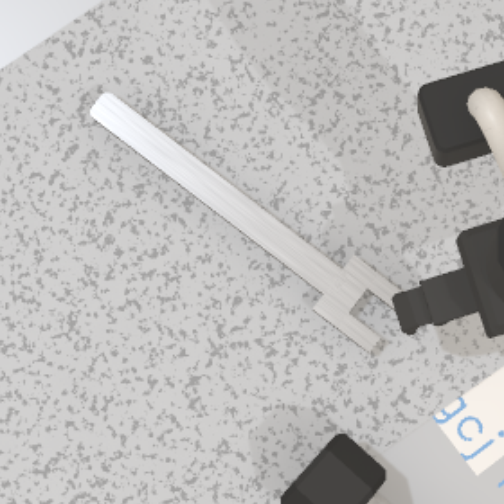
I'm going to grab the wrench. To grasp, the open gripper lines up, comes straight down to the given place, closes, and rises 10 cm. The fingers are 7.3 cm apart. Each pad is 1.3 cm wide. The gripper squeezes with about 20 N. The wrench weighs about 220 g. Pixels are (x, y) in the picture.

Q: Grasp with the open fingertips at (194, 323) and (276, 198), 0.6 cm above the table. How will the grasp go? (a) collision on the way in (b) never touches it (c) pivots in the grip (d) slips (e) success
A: e
